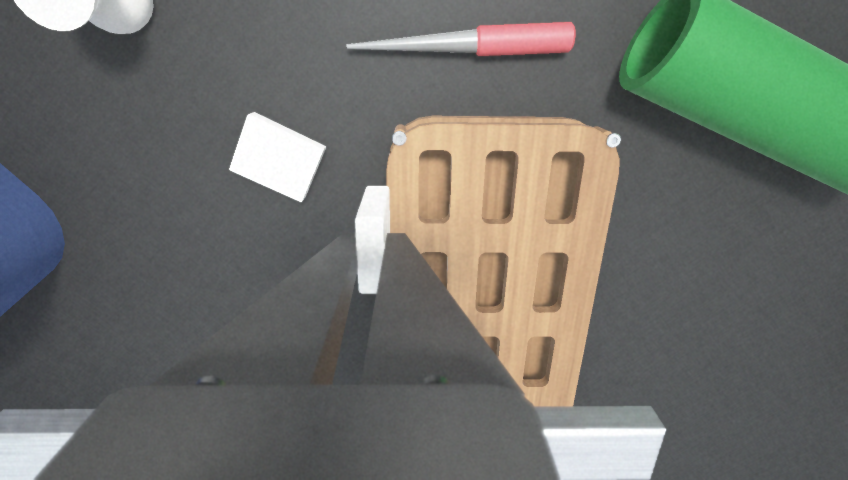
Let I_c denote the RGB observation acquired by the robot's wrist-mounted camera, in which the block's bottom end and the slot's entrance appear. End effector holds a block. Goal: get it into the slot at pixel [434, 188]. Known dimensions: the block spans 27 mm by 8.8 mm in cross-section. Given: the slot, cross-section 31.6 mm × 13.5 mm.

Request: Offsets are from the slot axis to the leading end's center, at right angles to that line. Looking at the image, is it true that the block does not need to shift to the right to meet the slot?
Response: No
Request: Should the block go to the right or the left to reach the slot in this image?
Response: The right
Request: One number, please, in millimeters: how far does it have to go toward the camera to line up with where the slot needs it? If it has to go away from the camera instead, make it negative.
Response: +9 mm
